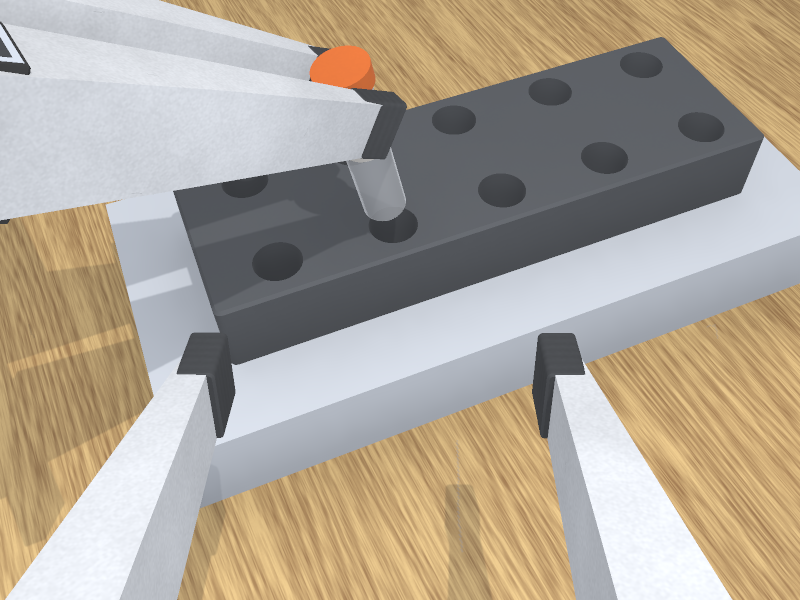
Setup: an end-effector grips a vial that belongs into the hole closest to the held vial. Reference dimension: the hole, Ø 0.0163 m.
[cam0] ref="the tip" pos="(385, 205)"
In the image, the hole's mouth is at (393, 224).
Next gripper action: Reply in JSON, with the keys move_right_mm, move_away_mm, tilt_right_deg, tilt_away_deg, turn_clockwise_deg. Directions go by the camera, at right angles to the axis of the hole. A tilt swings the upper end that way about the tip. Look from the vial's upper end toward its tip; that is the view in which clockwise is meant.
{"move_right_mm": 2.1, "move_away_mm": 0.3, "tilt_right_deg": 10, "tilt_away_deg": 4, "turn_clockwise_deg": 0}
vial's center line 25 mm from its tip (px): (367, 152)
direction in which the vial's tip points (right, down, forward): [0.19, 0.54, 0.82]
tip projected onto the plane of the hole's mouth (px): (386, 225)
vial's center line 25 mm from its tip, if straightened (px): (381, 146)
